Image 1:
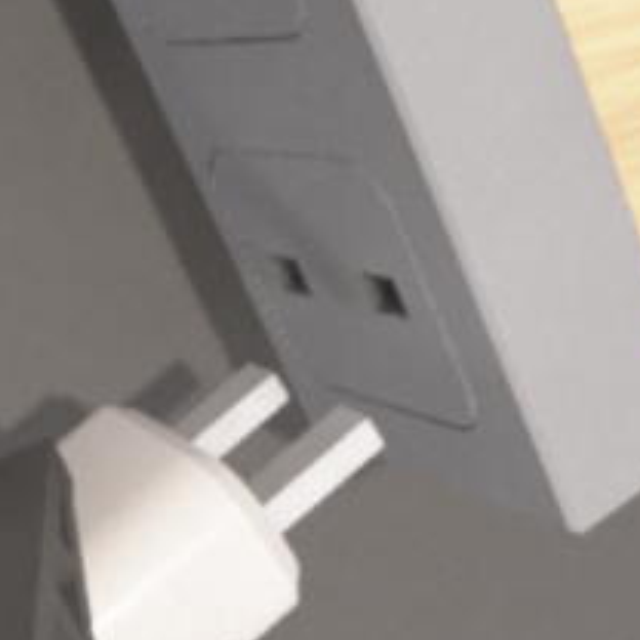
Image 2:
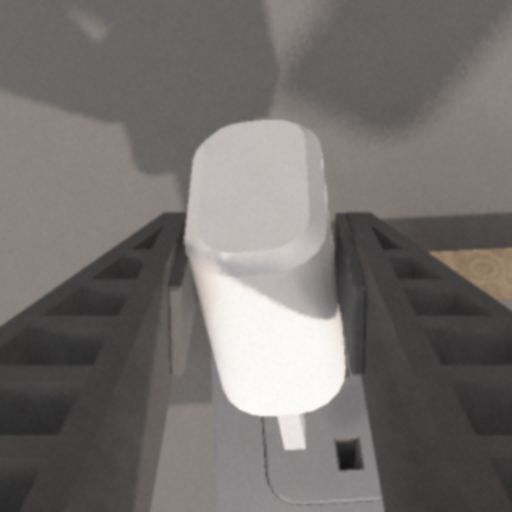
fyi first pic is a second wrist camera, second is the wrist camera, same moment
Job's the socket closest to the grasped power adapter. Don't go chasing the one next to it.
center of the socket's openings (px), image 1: [334, 284]
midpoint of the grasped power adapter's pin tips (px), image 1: [315, 399]
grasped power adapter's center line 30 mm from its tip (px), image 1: [122, 562]
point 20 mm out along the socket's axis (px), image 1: [197, 374]
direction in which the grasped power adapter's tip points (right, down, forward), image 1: [0.76, -0.64, 0.13]
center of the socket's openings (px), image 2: [341, 406]
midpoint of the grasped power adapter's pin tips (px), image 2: [293, 388]
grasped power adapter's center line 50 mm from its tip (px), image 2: [260, 213]
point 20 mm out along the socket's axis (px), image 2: [347, 348]
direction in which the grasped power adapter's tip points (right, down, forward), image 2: [0.13, 0.78, 0.61]
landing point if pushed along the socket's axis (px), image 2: [293, 412]
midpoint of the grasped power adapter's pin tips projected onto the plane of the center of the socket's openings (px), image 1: [371, 361]
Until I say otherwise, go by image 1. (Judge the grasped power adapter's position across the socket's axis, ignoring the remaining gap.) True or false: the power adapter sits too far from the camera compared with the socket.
True
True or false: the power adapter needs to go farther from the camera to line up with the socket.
False
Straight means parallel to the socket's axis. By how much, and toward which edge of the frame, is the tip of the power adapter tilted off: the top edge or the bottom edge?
6° toward the top edge
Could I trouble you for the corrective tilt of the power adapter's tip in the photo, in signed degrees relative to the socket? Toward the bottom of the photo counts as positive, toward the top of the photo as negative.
+6°
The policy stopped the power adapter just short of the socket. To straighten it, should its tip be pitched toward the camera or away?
Its tip should be pitched away from the camera.
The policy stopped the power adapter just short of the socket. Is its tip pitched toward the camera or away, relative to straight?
Its tip is pitched toward the camera.
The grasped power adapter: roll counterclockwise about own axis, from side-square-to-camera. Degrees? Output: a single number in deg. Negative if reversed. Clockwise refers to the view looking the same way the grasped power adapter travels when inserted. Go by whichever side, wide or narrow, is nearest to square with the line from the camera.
-30
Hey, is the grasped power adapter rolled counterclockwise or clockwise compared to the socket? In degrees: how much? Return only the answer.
clockwise, 4°
